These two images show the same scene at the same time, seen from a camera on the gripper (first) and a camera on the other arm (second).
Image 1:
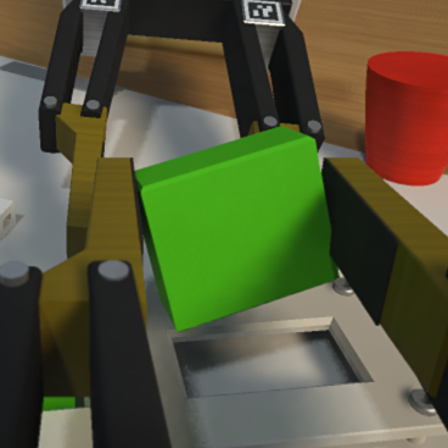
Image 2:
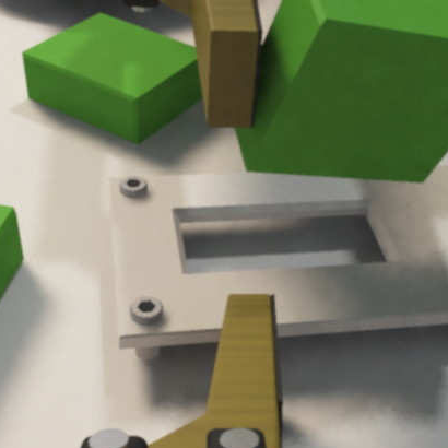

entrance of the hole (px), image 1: (264,354)
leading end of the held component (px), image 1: (247,293)
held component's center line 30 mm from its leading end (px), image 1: (221,176)
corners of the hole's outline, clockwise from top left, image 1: (171,333), (330,320), (365,377), (187,393)
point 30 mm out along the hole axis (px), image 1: (279,260)
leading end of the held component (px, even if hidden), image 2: (327,152)
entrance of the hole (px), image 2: (284,234)
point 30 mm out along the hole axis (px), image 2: (301,112)
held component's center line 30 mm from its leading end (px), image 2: (401,34)
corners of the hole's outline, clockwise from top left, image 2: (178,211), (368,203), (393,257), (188,269)
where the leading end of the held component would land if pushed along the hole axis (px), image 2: (313,232)
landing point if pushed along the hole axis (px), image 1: (239,356)

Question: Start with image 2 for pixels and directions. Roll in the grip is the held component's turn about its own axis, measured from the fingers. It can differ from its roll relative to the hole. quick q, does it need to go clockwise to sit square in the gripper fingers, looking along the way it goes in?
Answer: yes

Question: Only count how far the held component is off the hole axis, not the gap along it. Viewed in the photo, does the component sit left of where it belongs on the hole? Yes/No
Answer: No

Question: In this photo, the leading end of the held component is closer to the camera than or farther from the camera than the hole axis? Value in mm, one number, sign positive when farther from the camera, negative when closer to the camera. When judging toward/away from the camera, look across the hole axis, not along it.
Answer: 2.0

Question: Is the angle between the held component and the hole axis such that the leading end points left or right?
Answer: left

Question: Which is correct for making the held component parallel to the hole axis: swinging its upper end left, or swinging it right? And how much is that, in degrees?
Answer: left, 17°

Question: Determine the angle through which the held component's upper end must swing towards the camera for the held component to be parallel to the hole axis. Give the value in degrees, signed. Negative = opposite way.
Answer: -9

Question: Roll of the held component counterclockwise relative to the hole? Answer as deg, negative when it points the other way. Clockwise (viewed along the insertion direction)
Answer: 5
